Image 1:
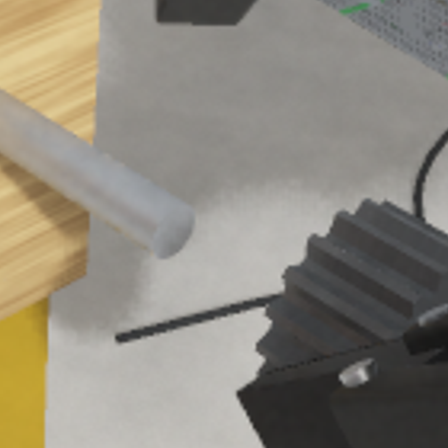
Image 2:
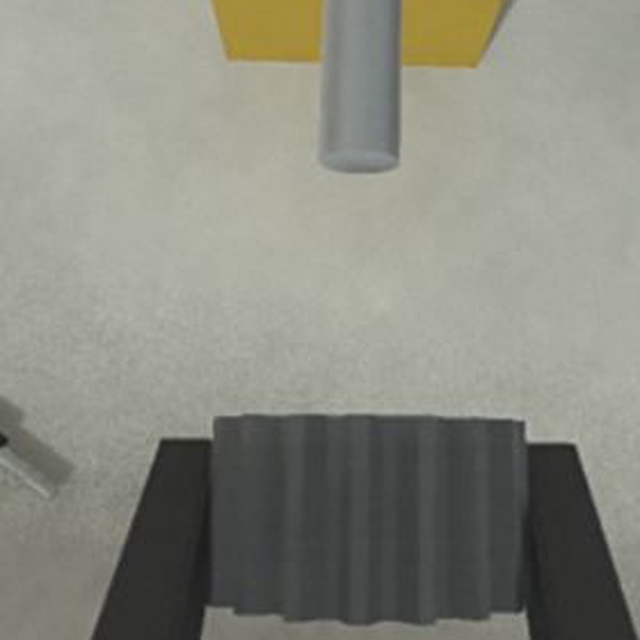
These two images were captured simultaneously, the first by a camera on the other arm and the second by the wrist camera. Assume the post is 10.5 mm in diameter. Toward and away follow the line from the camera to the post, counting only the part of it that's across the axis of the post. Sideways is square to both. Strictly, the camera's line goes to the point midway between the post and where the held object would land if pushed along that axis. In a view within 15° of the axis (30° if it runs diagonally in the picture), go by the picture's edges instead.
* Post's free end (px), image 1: (174, 231)
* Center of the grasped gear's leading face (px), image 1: (331, 300)
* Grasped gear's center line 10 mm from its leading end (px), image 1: (383, 332)
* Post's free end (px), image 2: (359, 162)
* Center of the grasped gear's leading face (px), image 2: (369, 419)
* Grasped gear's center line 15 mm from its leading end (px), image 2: (367, 558)
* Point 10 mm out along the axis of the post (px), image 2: (357, 239)
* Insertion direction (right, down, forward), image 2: [0.02, -0.97, 0.25]
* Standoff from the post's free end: 32 mm
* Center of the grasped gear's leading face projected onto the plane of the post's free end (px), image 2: (373, 152)
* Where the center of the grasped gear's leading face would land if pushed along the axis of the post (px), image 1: (182, 207)
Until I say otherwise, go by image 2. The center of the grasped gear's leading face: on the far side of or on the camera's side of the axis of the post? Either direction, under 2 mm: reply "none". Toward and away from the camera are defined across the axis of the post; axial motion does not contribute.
Camera's side
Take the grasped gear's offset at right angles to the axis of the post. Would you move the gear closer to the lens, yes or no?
No
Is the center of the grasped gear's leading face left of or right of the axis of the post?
Right
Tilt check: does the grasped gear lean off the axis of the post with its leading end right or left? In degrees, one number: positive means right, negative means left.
0
